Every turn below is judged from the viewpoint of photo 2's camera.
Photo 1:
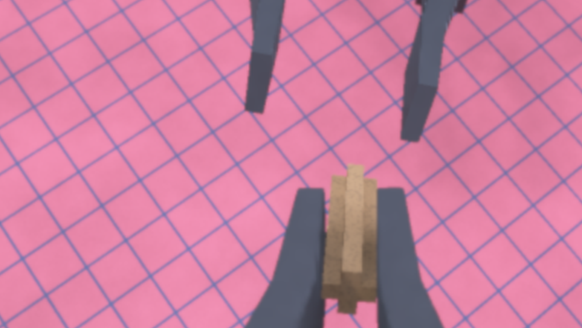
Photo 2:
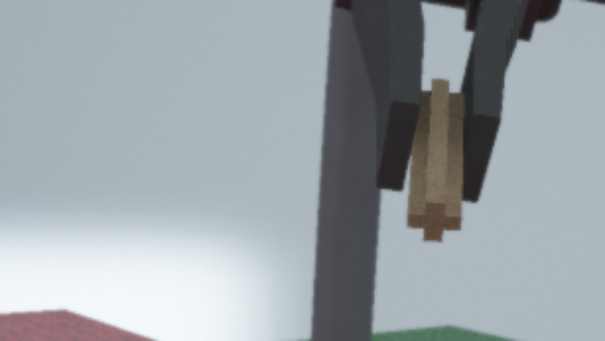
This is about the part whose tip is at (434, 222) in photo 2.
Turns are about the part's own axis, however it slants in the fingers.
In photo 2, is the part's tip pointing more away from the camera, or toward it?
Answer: toward
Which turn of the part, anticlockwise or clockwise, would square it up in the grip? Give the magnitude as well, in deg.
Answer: 7 degrees clockwise
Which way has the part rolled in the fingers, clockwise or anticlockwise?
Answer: anticlockwise
